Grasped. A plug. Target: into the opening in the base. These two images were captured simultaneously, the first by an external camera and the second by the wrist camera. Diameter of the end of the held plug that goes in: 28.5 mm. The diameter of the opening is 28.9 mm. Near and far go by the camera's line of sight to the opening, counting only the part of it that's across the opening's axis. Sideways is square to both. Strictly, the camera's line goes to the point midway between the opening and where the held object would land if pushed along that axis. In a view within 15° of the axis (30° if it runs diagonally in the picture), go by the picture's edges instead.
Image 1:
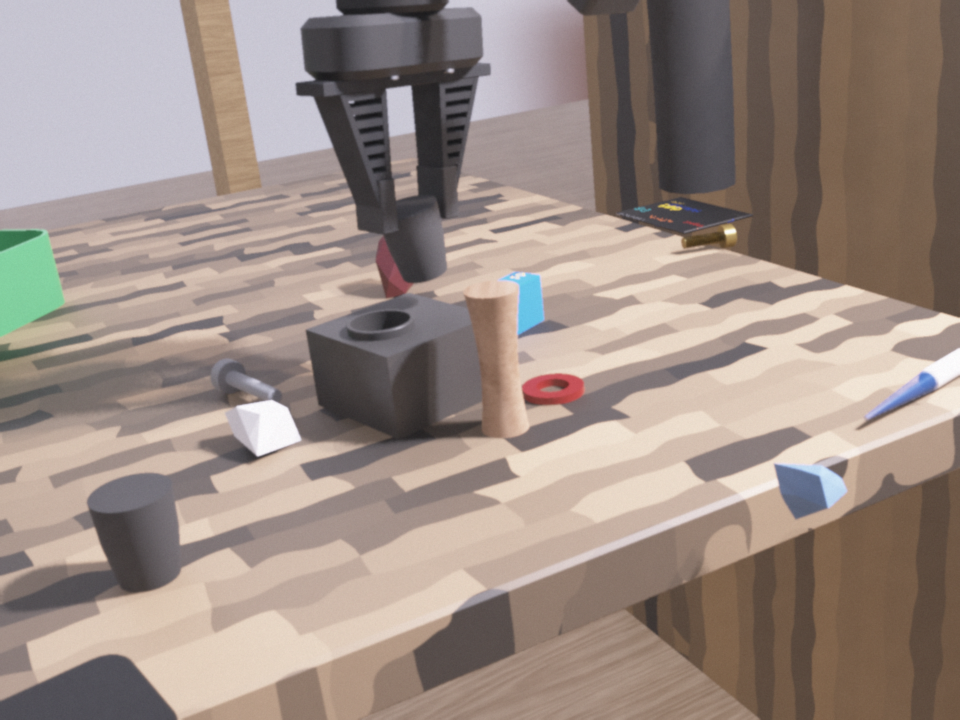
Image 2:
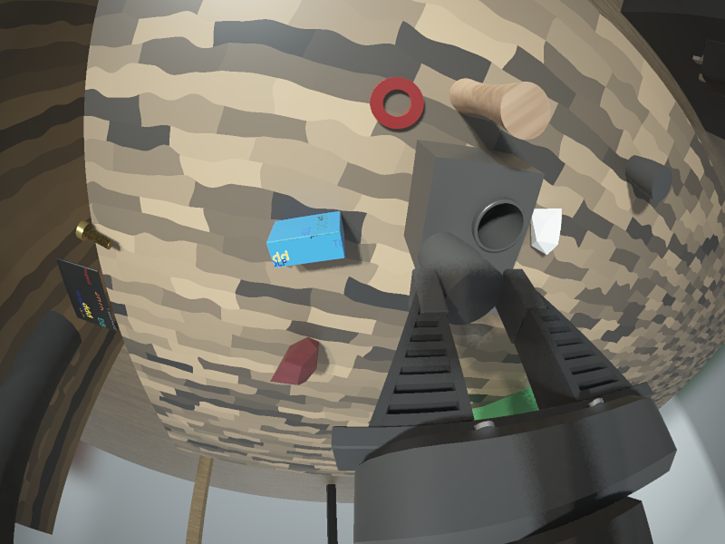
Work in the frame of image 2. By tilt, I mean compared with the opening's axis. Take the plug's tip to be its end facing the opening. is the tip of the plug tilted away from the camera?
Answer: no
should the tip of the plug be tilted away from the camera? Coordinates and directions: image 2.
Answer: yes
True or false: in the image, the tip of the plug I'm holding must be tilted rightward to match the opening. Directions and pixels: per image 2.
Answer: True
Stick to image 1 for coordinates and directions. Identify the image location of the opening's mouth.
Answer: (380, 320)
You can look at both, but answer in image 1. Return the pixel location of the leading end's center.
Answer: (425, 272)
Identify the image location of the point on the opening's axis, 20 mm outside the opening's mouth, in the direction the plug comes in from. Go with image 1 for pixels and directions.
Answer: (374, 280)
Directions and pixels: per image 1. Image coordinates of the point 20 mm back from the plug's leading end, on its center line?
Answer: (414, 236)
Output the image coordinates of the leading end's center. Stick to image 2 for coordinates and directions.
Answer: (439, 252)
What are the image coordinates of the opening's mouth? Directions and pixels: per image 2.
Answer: (501, 227)
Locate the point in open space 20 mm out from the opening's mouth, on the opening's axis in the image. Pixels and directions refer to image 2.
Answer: (517, 246)
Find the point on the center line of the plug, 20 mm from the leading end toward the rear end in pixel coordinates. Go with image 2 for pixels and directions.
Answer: (458, 276)
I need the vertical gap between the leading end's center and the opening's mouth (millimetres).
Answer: 11.6
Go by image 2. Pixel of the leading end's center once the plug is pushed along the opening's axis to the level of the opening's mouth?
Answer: (433, 240)
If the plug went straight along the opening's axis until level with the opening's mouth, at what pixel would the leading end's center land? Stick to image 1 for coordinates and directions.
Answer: (427, 294)
